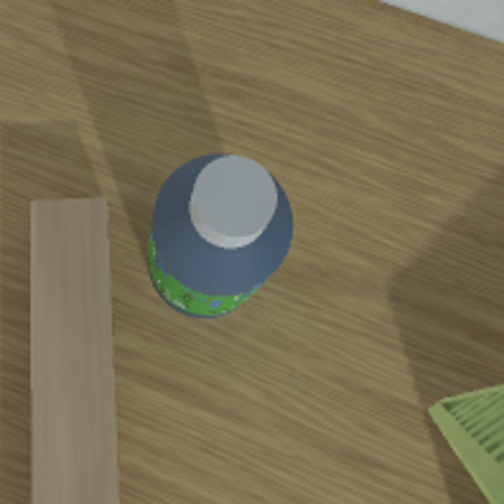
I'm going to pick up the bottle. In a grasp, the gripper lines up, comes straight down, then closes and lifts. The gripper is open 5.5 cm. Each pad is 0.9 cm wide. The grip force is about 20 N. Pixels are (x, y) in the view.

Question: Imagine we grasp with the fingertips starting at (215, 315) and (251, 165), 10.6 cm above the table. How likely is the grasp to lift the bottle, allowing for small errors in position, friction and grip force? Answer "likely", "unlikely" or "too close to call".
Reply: likely
